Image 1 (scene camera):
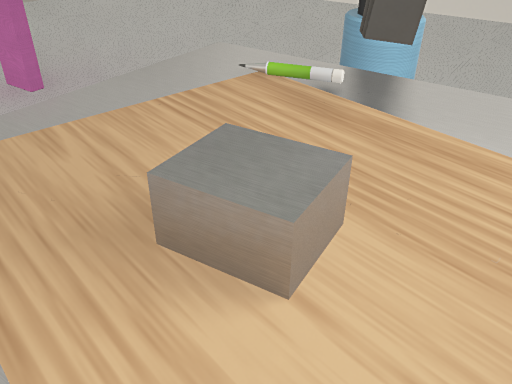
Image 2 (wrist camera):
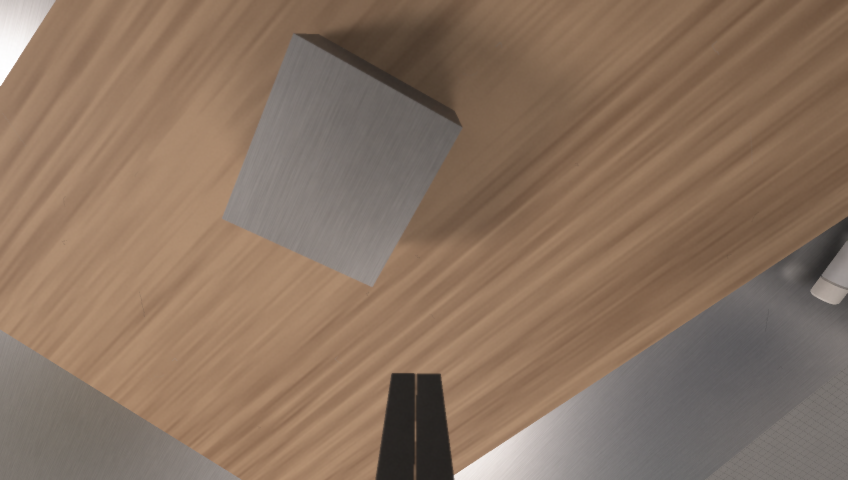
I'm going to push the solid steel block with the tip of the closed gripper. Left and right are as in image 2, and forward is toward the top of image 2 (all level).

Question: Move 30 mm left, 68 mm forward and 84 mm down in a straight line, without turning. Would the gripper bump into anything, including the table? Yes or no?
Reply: Yes
